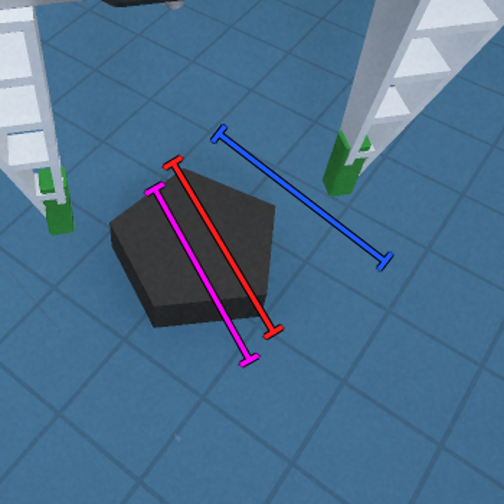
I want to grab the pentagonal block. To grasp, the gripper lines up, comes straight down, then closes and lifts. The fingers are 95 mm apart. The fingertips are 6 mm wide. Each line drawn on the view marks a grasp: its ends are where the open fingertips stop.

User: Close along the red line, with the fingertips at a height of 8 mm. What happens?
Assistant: It's held firmly, and lifts cleanly.
